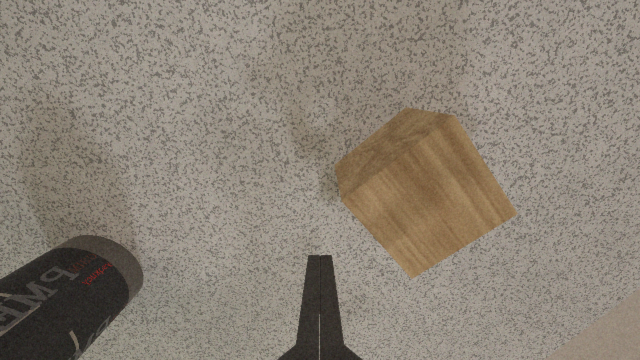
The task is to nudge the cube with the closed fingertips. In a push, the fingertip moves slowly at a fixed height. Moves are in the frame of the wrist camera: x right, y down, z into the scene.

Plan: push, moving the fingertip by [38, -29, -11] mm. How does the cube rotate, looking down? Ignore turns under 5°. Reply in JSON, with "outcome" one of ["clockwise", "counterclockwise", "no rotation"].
{"outcome": "no rotation"}

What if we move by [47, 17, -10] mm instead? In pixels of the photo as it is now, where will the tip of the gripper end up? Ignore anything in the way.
[414, 305]

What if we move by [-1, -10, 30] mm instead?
[319, 232]

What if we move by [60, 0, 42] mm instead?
[404, 243]
